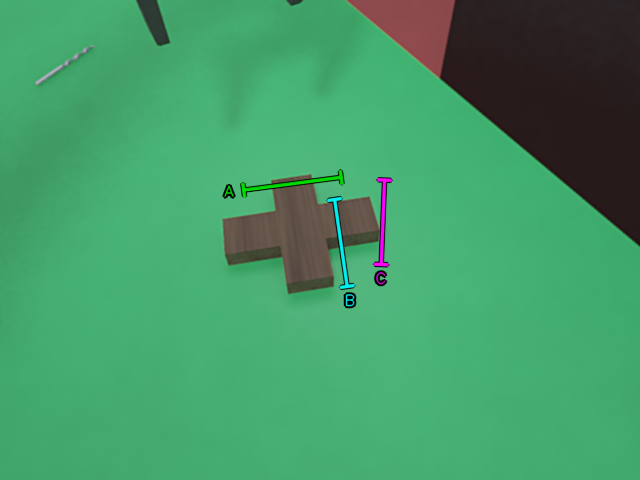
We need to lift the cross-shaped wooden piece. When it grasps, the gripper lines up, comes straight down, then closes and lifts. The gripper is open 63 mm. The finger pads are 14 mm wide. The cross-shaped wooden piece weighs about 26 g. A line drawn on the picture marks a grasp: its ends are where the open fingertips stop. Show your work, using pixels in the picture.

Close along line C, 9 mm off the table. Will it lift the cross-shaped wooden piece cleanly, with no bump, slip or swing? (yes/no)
Open fingertips: [381, 264] and [384, 180]
Way in: clear.
The fingers overlap it by 3 mm from their tips.
They meet a corner or a slope.
That's too steep for friction to hold.
Answer: no
